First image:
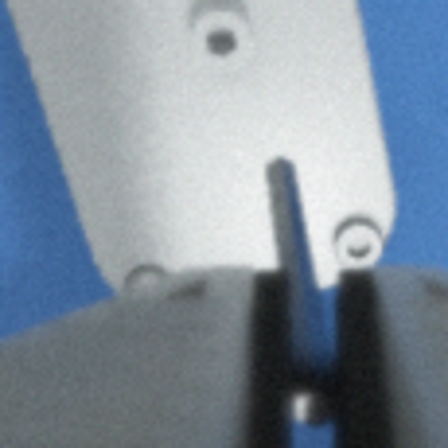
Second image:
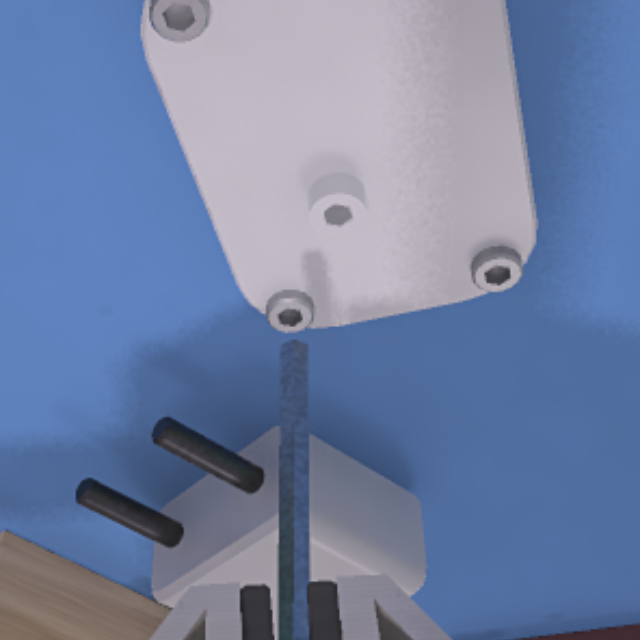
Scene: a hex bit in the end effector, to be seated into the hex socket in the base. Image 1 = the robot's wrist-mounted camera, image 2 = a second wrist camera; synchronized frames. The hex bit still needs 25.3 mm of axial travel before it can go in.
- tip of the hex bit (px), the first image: (280, 170)
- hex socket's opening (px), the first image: (221, 42)
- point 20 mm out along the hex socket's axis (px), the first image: (221, 100)
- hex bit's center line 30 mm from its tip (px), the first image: (306, 335)
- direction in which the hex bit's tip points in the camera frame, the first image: [-0.06, -0.45, 0.89]
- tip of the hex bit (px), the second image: (294, 348)
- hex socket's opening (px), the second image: (337, 216)
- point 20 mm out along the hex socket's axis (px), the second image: (344, 342)
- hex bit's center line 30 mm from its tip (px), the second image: (294, 612)
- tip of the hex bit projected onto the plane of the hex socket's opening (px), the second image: (291, 184)
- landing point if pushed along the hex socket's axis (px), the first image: (269, 85)

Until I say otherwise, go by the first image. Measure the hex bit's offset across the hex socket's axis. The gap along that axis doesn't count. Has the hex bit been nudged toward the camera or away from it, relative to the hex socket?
Away from it

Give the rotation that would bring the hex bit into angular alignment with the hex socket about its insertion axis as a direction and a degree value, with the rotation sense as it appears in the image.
anticlockwise 13 deg

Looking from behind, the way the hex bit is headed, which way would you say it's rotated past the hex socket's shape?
Clockwise.

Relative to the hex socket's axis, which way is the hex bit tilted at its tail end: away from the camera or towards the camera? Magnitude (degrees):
0°

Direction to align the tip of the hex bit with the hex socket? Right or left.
left

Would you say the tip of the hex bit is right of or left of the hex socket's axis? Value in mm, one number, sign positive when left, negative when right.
-4.9

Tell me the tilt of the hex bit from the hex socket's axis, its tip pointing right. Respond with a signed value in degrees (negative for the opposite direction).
-1
